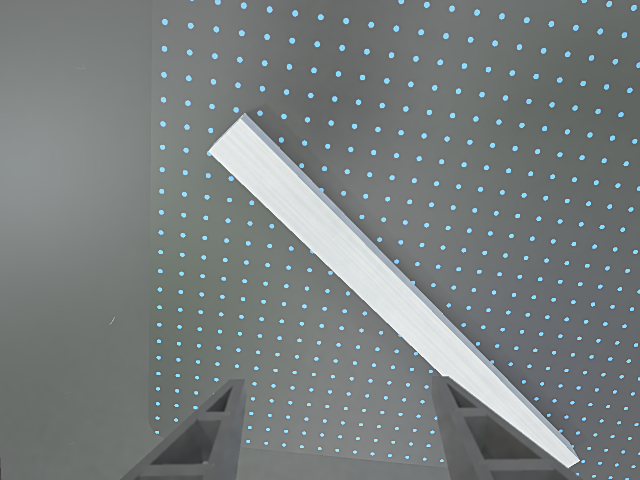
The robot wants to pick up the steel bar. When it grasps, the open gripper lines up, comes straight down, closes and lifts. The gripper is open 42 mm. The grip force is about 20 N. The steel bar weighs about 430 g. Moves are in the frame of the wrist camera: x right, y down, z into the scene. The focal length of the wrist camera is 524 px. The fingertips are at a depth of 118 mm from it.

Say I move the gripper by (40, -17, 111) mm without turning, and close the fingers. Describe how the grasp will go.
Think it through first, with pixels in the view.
Open fingertips: (372, 277) and (468, 275)
Their height above the table: 9 mm
Way in: a finger hits the steel bar at (372, 285).
Answer: A finger hits the steel bar on the way in.
